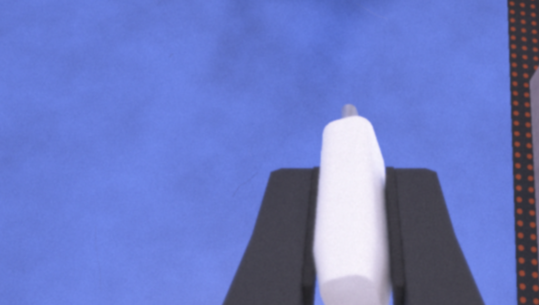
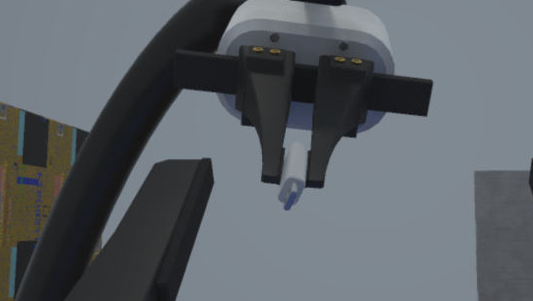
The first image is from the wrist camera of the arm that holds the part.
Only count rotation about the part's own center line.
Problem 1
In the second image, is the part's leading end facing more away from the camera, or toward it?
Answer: toward
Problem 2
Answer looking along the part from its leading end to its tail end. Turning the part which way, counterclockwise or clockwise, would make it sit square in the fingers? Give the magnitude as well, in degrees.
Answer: counterclockwise, 16.6 degrees
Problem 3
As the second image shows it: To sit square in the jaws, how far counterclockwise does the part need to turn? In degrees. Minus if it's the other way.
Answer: 16.6
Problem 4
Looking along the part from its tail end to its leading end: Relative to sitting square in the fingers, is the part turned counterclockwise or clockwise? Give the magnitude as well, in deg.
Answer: counterclockwise, 16.6 degrees
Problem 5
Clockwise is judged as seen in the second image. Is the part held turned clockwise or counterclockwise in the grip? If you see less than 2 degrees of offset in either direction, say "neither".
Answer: clockwise
